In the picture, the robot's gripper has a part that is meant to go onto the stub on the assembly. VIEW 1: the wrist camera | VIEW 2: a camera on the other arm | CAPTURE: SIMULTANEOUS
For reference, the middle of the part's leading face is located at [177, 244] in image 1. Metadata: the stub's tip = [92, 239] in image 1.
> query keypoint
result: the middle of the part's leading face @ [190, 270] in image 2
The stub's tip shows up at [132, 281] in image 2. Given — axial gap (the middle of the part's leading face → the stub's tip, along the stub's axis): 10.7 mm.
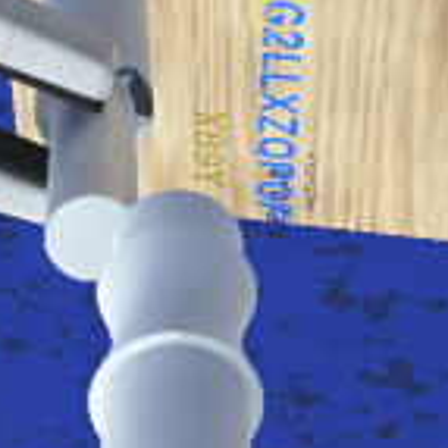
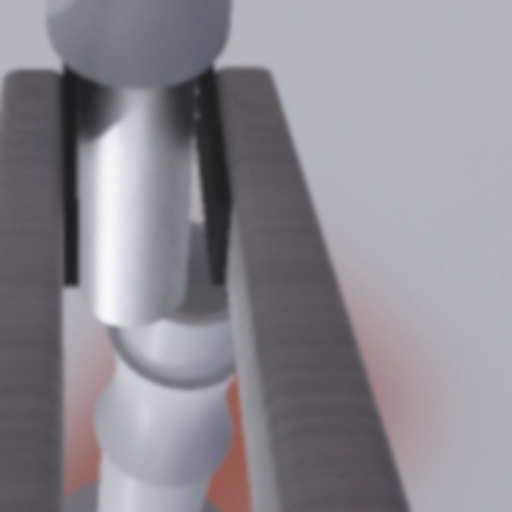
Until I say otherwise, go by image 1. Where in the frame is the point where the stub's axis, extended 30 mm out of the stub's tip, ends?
[92, 343]
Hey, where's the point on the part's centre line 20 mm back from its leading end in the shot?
[177, 323]
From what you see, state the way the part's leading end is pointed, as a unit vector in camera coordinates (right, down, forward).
[0.01, -0.58, 0.81]
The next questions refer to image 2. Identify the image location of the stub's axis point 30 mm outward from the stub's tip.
[129, 409]
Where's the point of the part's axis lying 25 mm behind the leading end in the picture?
[172, 374]
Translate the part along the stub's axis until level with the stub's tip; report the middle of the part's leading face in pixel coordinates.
[193, 222]
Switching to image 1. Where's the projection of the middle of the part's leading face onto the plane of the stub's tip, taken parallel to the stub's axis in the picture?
[174, 211]
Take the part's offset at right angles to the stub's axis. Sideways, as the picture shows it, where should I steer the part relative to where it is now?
Further left
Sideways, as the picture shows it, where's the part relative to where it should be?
Too far right
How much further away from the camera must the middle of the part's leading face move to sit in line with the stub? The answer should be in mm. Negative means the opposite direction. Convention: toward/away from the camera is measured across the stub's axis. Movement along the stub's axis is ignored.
4.2
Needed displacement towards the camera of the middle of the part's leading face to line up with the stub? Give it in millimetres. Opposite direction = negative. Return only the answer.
-4.2
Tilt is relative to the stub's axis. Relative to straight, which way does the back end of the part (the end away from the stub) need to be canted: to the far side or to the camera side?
Camera side
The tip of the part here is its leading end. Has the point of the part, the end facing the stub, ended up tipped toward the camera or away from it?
Toward the camera
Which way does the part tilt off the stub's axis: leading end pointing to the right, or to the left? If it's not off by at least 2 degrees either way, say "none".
Right
